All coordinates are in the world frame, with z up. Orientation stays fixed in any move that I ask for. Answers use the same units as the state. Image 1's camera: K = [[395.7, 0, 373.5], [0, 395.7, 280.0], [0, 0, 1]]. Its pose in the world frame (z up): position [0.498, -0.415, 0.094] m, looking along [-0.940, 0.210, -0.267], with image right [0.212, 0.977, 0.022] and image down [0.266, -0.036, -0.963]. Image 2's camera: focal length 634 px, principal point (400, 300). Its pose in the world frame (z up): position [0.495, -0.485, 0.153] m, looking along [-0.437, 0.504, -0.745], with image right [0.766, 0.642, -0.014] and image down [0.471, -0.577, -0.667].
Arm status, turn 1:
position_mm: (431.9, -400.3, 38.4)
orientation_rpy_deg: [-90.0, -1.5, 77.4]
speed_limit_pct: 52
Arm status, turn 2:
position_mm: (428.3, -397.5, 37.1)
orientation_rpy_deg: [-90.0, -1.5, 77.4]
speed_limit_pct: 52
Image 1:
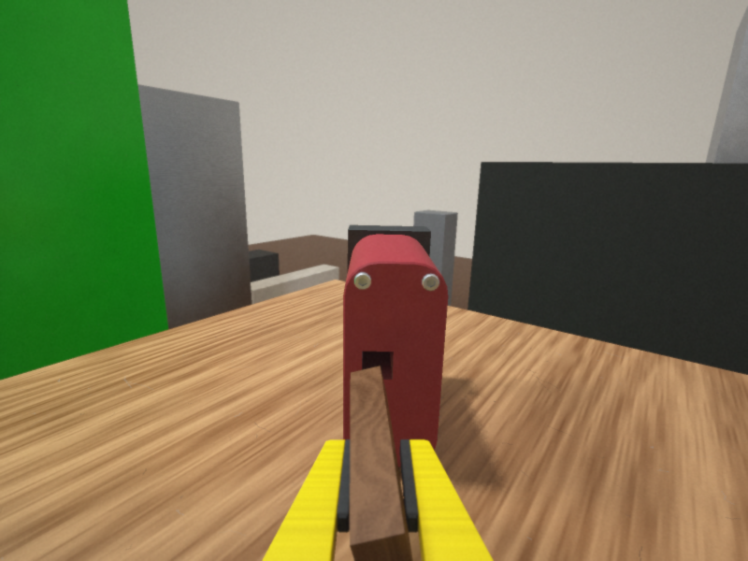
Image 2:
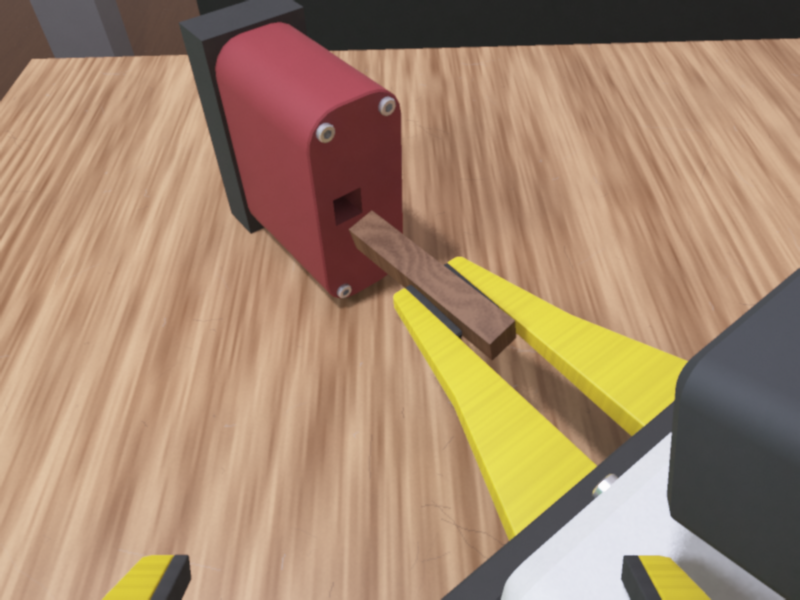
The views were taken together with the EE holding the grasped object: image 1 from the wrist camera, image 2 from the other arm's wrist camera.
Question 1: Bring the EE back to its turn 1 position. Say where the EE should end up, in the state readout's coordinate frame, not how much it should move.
(431.9, -400.3, 38.4)
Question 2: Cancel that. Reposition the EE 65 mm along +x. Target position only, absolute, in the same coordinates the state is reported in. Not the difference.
(493.3, -397.5, 37.1)
